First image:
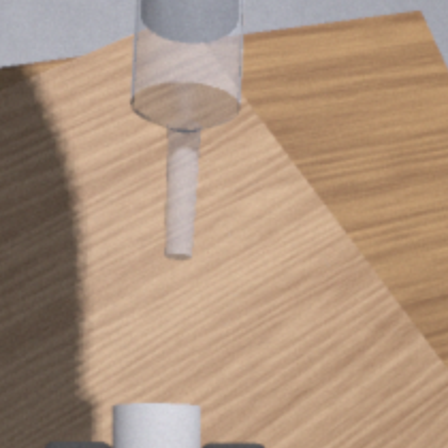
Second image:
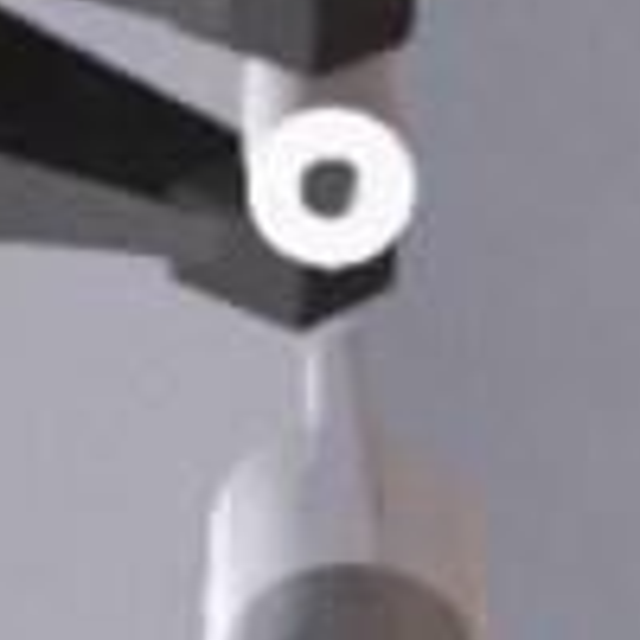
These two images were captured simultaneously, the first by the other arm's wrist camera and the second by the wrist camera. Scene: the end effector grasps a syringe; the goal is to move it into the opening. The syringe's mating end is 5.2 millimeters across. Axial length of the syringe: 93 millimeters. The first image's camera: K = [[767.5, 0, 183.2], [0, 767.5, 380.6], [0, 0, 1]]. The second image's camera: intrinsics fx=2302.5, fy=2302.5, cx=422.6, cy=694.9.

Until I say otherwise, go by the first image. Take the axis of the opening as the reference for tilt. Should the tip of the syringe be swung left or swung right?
It should be swung right.

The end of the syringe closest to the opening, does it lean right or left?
It leans left.

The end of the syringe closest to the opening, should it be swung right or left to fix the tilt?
It should be swung right.

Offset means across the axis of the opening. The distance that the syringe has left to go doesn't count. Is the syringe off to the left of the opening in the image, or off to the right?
It's off to the right.
